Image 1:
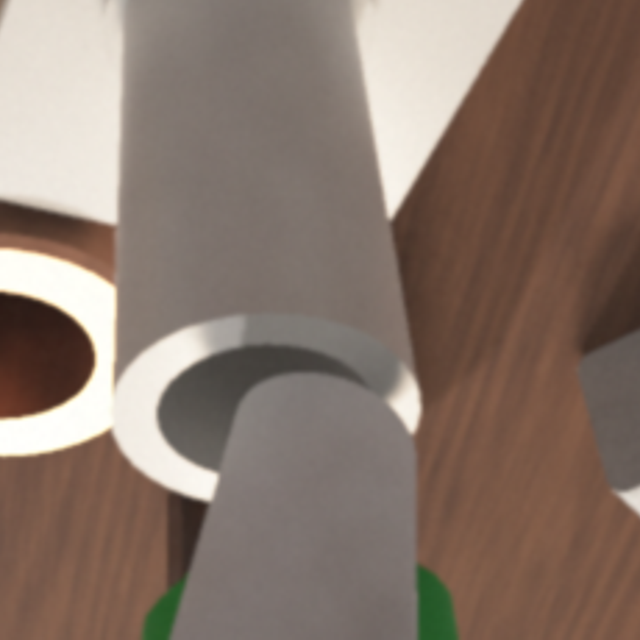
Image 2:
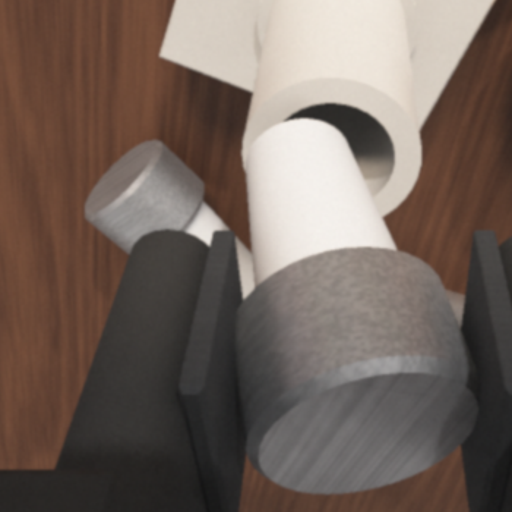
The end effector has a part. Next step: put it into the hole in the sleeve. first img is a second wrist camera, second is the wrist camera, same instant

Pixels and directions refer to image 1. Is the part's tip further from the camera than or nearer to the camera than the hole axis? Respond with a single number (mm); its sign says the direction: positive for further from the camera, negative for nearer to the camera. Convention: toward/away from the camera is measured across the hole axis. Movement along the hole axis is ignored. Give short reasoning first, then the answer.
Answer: Image 1: tip at (324, 439), hole at (264, 414)
Image 2: tip at (298, 162), hole at (332, 159)
Let g be the gap along the axis, d the offset away from image 1's camera, and s the offset to the right in image 1
s ≈ 4.3 mm
In image 1 it looks 1.9 mm out along the axis: 0.84 g + 0.54 d - 0.01 s = 1.9
In image 2 it looks 0.6 mm out along the axis: 0.55 g - 0.83 d + 0.04 s = 0.6
Solving: g = 1.9 mm, d = 0.7 mm
So: 0.7

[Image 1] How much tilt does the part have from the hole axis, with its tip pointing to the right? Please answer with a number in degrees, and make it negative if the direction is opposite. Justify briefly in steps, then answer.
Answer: Tip at (324, 439)
10 mm back along its center line: (306, 568)
If it were straight, that would be at (338, 580)
The difference has a component of 31.5 px to the left
At about 14.55 px/mm, that's 31.5 / 14.55 = 2.2 mm
Its rear end leans asin(2.2 / 10) = 13° that way, so its tip points to the right
So: 13

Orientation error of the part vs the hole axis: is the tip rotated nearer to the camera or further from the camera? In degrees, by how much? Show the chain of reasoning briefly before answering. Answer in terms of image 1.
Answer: If it were straight, the part would be seen about 58° from end-on
It's seen about 52° from end-on
Its rear end leans 58 - 52 = 6° nearer to the camera, so its tip points further from the camera
So: 6° further
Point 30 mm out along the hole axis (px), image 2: (325, 324)
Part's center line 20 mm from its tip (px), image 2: (328, 277)
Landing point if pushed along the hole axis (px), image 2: (299, 154)
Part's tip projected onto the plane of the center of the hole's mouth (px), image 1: (321, 416)
